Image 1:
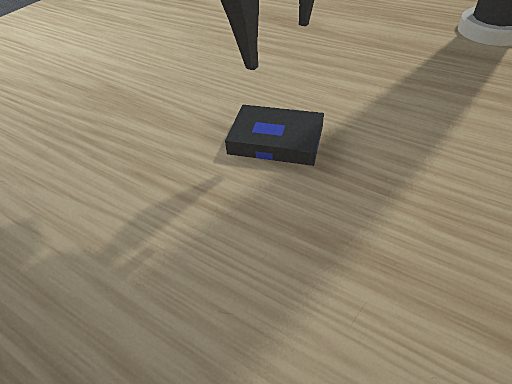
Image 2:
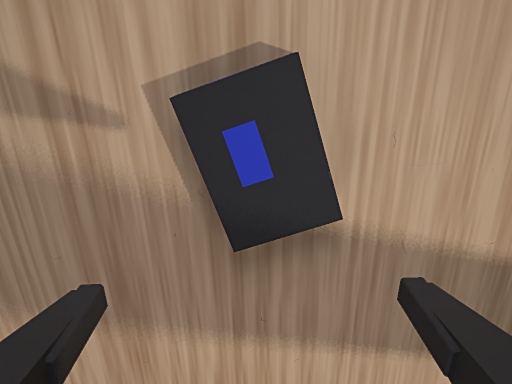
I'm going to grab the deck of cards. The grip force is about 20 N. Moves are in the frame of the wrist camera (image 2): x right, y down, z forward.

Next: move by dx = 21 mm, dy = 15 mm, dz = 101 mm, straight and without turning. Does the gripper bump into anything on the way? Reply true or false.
false

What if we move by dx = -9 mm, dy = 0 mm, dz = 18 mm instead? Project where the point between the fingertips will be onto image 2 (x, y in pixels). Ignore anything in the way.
(226, 275)
